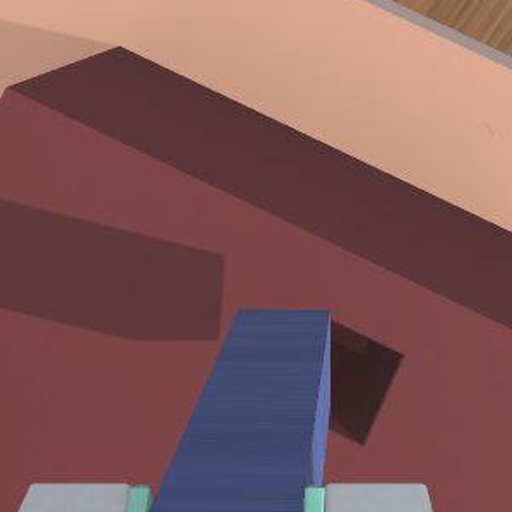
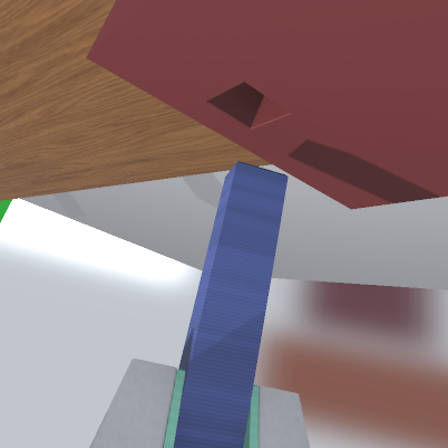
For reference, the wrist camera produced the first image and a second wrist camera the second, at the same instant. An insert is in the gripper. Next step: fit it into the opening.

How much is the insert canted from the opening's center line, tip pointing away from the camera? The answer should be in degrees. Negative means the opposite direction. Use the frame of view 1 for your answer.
3

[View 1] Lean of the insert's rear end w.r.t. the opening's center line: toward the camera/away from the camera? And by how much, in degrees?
toward, 3°

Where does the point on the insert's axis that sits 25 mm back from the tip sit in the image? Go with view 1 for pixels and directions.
[254, 474]

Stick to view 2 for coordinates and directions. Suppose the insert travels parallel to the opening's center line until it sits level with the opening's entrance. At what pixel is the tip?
[264, 131]

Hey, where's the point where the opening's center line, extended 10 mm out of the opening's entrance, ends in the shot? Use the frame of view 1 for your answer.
[336, 422]

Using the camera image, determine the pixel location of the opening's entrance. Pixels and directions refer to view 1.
[338, 379]

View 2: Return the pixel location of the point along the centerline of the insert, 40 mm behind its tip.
[203, 430]

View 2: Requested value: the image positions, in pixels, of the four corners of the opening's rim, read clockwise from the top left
[206, 102], [244, 82], [289, 113], [250, 128]

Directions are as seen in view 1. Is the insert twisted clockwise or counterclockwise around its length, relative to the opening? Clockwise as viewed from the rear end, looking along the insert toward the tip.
counterclockwise

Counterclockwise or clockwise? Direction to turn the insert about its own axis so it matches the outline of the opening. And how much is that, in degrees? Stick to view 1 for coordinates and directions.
clockwise, 25°

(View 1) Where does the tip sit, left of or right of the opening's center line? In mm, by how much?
left, 6.3 mm

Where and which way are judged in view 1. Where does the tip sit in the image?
[284, 356]

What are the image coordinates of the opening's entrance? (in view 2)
[247, 107]

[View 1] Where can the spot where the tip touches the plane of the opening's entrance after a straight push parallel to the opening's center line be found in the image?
[290, 321]

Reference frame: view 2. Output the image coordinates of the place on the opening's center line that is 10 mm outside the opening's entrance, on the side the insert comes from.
[236, 155]

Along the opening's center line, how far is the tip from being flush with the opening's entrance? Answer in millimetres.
9.6 mm

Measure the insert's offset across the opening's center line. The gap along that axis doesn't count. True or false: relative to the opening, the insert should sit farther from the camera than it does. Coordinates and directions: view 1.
True

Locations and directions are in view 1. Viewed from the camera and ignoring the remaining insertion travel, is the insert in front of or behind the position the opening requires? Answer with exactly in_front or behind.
in_front

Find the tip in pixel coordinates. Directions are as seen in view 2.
[255, 174]

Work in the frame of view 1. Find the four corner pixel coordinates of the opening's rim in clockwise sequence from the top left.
[315, 313], [402, 355], [361, 446], [274, 403]

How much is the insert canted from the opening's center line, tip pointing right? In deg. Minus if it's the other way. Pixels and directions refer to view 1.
1
